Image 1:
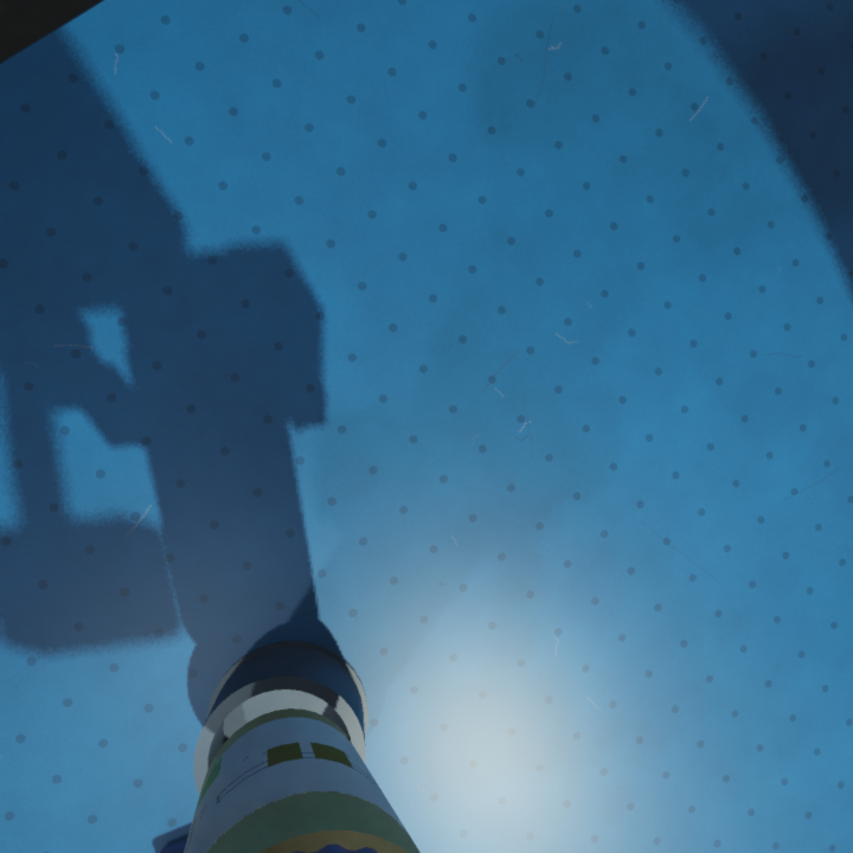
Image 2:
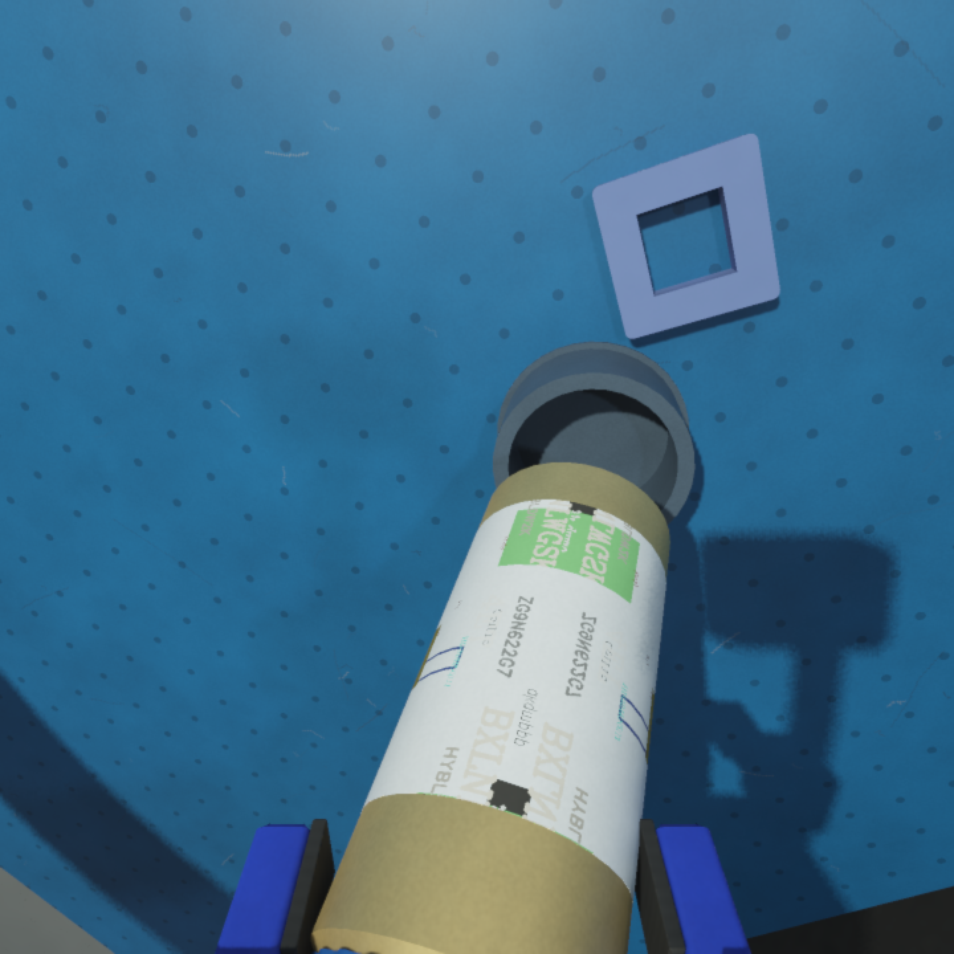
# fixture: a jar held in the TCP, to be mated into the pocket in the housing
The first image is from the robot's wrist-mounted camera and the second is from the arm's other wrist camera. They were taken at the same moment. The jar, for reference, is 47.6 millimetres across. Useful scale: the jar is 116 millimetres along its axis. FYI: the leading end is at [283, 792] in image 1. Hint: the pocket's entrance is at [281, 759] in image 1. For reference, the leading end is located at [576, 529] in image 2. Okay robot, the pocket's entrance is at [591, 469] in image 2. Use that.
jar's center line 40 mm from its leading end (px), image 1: [290, 846]
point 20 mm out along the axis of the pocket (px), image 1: [274, 795]
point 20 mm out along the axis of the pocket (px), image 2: [591, 500]
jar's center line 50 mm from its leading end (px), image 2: [533, 696]
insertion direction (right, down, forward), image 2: [0.14, -0.43, 0.89]
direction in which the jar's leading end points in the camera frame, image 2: [0.28, -0.64, 0.72]
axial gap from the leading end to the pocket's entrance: 27 mm
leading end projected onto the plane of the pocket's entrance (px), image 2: [577, 484]
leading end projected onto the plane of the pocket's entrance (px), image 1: [291, 744]
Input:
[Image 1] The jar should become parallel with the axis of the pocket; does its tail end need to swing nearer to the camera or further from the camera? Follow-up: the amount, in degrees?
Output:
further, 17 deg
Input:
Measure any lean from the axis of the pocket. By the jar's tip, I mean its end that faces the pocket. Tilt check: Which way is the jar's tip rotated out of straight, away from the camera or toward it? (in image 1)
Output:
The tip is rotated 17° away from the camera.
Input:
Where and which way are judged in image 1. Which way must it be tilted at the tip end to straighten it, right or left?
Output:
right
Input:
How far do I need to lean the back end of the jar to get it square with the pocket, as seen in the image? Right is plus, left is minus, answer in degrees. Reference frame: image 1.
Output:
-5°
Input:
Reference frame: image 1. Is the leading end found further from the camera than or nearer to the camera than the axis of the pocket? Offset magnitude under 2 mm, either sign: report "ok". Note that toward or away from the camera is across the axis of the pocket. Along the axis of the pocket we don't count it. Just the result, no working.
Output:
nearer
